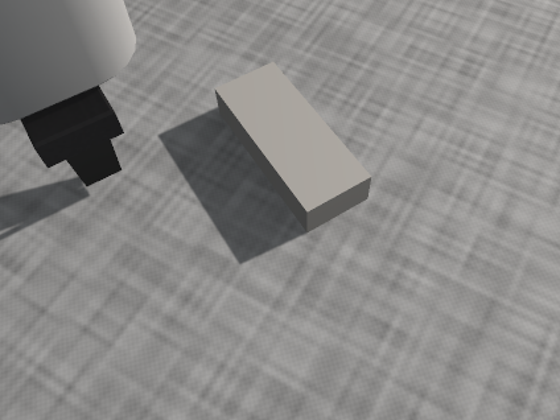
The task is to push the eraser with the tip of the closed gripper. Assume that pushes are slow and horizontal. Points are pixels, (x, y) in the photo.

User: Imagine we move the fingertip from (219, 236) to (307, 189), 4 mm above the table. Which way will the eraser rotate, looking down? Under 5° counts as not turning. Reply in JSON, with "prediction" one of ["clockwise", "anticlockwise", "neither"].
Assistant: {"prediction": "anticlockwise"}
